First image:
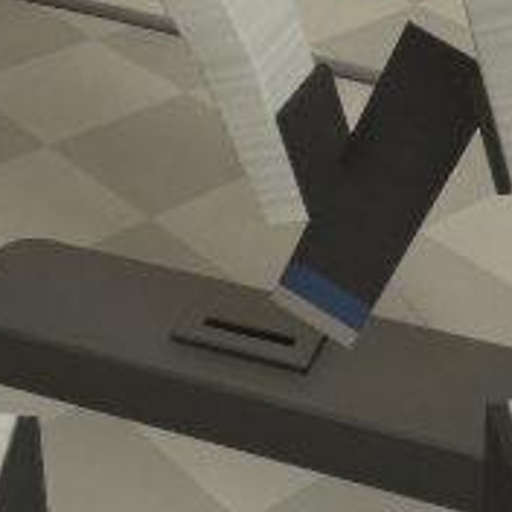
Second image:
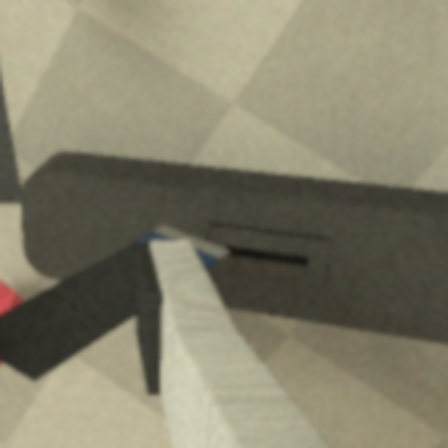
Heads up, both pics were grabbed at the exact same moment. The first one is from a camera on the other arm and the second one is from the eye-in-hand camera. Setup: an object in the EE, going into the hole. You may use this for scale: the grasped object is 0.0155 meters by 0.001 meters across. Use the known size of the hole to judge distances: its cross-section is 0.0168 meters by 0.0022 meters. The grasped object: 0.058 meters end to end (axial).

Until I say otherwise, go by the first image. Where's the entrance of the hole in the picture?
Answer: [249, 331]

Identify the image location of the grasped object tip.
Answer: [310, 322]

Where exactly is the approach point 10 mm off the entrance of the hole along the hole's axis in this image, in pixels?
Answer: [248, 285]

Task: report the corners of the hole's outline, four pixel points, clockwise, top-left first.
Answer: [207, 316], [296, 338], [291, 345], [202, 324]

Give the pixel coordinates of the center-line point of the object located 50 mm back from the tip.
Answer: [433, 93]

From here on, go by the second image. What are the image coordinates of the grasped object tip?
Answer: [195, 239]

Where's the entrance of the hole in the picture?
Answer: [266, 256]

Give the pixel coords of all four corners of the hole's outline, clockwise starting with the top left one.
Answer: [226, 246], [307, 257], [306, 267], [226, 255]

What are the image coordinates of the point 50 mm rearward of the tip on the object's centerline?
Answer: [31, 336]

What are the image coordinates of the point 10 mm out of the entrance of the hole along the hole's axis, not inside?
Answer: [262, 278]

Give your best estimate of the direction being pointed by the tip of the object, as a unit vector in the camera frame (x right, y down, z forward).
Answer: [0.66, -0.21, 0.72]

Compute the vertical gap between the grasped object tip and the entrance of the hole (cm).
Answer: 1.08 cm

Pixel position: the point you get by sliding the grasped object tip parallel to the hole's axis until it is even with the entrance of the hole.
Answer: [203, 219]

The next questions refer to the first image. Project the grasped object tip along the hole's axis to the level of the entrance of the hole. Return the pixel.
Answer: [309, 372]

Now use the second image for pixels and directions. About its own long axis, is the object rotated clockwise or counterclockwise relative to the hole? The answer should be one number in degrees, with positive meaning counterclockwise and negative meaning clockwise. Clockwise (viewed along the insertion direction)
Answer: -4

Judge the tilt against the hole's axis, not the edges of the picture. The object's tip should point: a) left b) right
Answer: a

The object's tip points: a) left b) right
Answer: b

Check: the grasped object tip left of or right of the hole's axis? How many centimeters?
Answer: left, 1.48 cm

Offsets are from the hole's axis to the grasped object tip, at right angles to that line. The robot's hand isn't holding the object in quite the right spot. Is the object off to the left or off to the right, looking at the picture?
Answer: It's off to the left.

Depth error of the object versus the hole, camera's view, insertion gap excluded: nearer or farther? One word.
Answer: nearer

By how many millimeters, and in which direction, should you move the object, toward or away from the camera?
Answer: 4.0 mm away from the camera

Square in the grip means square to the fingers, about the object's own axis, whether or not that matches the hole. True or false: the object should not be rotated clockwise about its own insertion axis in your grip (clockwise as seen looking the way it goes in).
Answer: True

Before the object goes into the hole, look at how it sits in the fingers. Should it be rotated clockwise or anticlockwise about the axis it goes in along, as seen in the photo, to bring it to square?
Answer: It should be rotated anticlockwise.

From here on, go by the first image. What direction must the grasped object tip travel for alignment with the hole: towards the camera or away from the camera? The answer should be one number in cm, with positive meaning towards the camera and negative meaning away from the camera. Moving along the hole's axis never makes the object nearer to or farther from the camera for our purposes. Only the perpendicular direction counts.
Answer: -1.12

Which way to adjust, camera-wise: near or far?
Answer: Far.
